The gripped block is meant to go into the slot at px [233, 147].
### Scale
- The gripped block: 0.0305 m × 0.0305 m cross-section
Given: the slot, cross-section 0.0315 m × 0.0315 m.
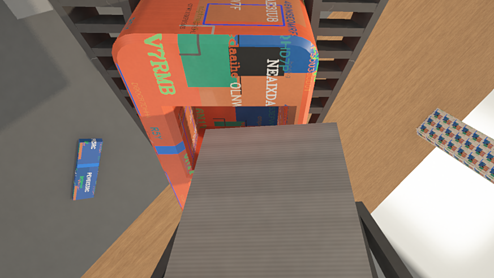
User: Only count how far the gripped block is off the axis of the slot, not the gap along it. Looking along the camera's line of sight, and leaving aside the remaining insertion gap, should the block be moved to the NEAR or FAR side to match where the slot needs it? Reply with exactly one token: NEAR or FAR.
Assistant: FAR

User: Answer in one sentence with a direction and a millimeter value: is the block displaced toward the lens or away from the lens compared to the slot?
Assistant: It is displaced 6.0 mm toward the lens.

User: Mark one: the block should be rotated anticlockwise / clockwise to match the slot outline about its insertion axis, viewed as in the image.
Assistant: clockwise

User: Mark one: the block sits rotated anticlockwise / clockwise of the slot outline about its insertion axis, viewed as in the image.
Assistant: anticlockwise

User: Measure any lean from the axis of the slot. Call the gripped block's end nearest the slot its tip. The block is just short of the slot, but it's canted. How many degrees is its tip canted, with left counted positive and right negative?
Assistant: -4°

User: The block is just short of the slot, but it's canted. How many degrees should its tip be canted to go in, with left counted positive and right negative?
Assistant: +4°

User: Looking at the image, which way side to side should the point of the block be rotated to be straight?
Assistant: Left

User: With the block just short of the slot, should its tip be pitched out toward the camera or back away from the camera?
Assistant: Out toward the camera

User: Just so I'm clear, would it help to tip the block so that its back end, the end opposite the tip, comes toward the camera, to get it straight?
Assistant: No

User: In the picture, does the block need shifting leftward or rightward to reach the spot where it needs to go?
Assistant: It needs shifting leftward.
